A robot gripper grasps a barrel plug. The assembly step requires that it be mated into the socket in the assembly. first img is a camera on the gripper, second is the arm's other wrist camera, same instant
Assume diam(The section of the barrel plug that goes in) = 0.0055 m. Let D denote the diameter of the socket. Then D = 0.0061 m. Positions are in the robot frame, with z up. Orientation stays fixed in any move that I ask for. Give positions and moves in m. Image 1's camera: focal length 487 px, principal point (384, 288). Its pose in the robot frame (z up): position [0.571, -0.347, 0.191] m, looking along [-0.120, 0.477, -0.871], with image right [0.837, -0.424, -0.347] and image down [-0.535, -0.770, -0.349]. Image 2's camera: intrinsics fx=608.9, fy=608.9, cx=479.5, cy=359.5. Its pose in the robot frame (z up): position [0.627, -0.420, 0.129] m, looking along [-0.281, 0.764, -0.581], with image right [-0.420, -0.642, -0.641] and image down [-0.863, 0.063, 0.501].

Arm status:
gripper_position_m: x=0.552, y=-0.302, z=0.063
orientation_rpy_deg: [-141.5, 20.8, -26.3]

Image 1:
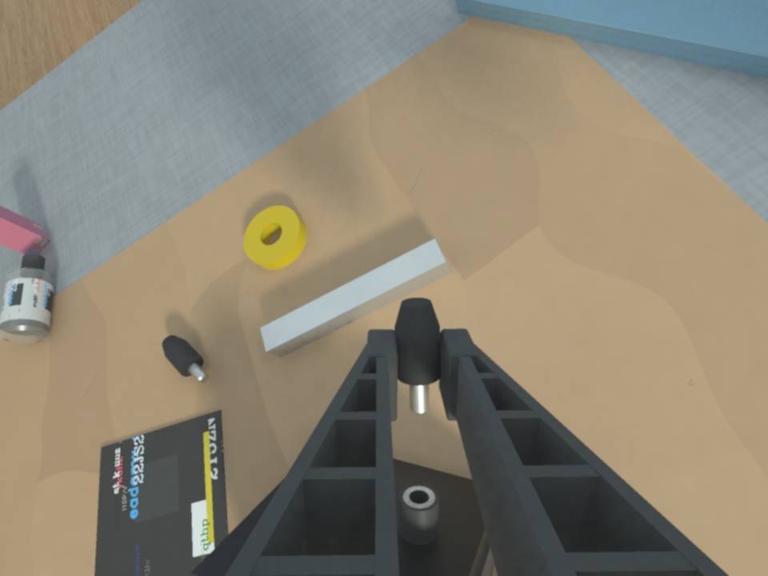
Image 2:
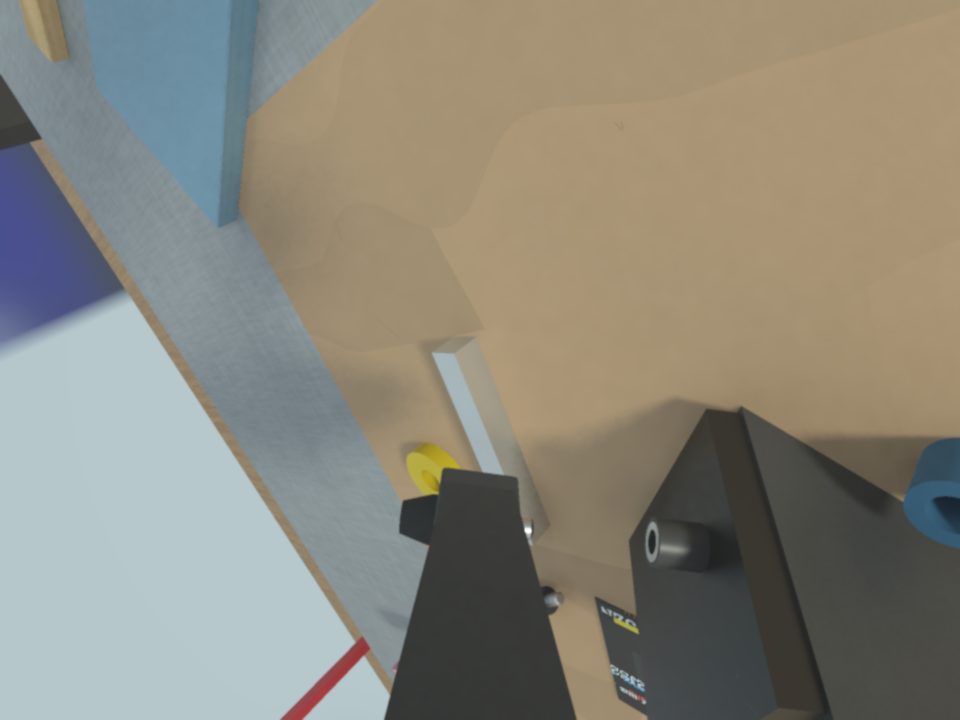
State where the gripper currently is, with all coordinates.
x=0.552, y=-0.302, z=0.063
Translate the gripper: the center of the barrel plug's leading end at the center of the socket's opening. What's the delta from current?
x=-0.016, y=-0.018, z=-0.018
